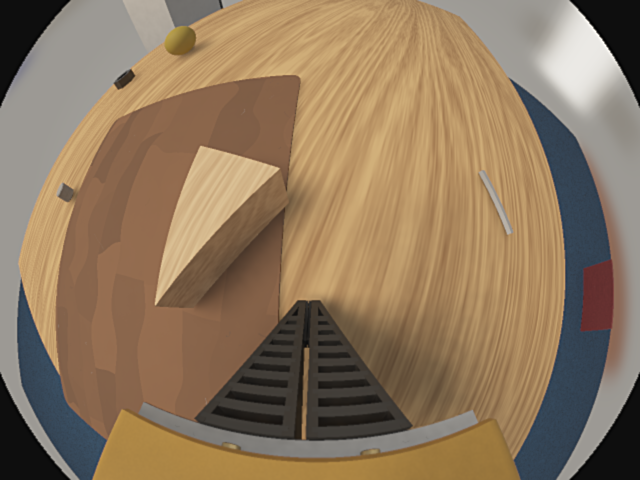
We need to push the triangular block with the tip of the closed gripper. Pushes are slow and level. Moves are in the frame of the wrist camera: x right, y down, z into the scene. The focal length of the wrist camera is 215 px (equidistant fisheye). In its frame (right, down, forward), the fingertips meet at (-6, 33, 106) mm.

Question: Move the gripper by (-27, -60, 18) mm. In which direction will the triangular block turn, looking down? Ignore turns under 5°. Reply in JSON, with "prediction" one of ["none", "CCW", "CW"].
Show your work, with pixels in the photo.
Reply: The push goes from (309, 304) to (266, 193).
In the photo, it goes mostly up.
The center of mass is at (219, 215). Projected to the push's height, it's at (228, 223).
The push's line passes right of the center of mass.
Pushing up, right of the center of mass, turns it counterclockwise.
Answer: {"prediction": "CCW"}
